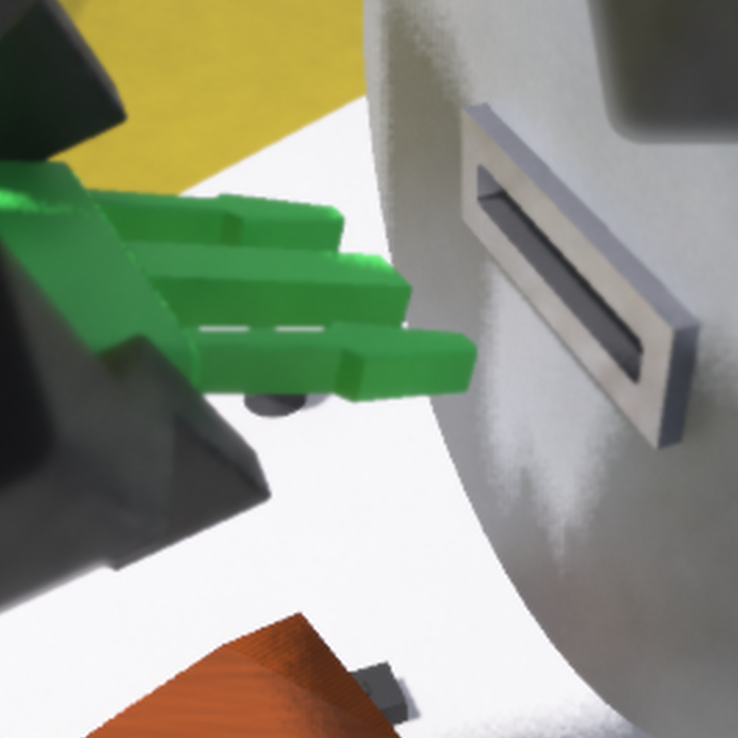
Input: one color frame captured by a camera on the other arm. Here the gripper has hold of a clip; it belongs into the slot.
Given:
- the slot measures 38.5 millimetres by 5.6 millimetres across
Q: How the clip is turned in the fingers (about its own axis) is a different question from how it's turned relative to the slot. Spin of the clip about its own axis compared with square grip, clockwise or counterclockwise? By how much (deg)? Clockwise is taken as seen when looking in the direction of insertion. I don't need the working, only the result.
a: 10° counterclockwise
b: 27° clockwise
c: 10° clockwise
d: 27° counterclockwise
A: d
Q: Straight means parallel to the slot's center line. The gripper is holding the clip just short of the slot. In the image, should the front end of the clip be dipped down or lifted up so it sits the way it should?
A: up
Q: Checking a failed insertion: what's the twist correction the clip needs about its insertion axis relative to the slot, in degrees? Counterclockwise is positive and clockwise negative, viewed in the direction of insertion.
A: -6°
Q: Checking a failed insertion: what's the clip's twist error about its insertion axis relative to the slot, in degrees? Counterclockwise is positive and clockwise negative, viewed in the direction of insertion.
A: 6°
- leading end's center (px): (394, 292)
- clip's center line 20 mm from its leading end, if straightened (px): (198, 339)
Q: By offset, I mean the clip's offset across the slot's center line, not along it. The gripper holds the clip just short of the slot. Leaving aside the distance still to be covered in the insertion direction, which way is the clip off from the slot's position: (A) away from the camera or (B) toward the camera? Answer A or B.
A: B
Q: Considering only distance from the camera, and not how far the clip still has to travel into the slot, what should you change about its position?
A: Move it farther from the camera
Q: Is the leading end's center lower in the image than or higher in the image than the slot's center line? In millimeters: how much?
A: 1.2 mm higher
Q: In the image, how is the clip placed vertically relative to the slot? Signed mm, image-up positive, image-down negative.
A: +1.2 mm
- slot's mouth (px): (552, 266)
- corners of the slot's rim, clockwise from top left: (477, 159), (644, 343), (638, 389), (477, 203)
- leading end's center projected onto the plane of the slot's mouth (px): (567, 250)
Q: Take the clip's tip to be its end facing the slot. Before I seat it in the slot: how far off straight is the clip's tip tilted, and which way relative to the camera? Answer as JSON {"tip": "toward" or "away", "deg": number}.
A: {"tip": "away", "deg": 12}
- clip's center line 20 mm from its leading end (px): (201, 285)
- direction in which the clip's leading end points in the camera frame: [0.85, -0.05, 0.52]
